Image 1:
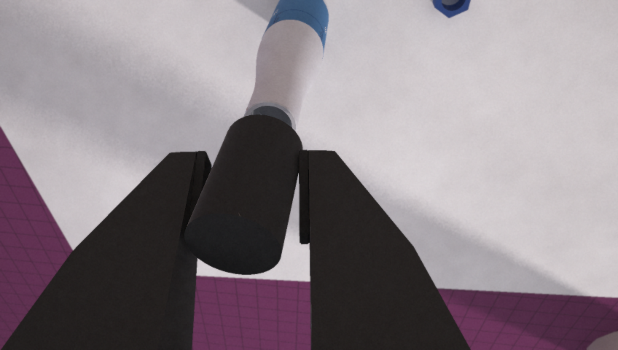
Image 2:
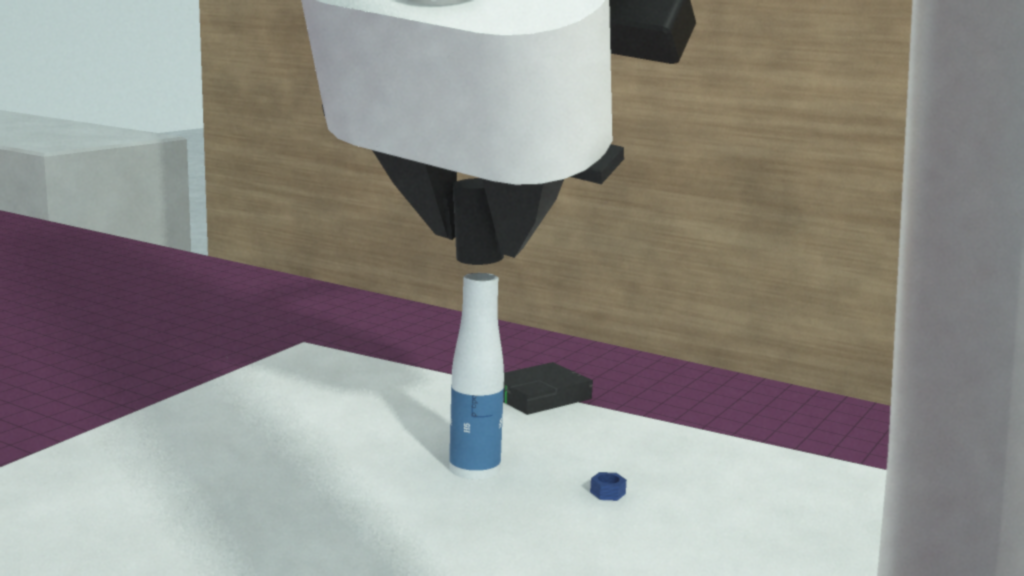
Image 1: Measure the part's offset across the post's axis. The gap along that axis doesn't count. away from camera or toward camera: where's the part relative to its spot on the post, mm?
away from camera, 1 mm

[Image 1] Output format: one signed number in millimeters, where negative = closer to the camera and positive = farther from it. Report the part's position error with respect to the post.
1

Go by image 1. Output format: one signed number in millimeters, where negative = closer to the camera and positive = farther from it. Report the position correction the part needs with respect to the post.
-1

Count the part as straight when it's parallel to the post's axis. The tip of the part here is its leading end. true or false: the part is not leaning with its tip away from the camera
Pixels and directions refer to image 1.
true

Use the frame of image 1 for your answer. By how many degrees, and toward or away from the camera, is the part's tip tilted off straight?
4.4 degrees, toward the camera.

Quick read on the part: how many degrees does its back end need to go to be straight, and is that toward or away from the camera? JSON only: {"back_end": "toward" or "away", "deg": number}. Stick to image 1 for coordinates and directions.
{"back_end": "toward", "deg": 4.4}
